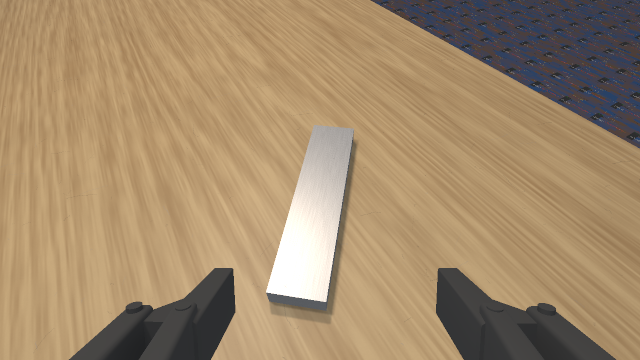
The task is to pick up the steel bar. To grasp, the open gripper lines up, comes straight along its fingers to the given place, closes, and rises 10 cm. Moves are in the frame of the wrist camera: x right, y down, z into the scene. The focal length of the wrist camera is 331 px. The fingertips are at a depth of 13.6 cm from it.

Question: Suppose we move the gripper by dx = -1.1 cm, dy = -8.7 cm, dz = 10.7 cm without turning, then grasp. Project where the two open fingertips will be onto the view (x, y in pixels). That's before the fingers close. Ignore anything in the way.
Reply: (257, 123) and (370, 122)

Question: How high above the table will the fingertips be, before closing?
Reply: 5.5 cm

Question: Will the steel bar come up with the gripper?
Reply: No

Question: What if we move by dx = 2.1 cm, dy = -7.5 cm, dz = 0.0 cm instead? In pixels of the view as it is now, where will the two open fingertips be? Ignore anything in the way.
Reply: (286, 109) and (489, 107)

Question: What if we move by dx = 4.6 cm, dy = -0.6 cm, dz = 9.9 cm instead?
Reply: (335, 236) and (453, 236)

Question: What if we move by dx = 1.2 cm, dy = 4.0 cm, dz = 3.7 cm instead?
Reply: (276, 343) and (435, 344)

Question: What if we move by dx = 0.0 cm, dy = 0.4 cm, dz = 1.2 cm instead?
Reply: (241, 289) and (427, 289)
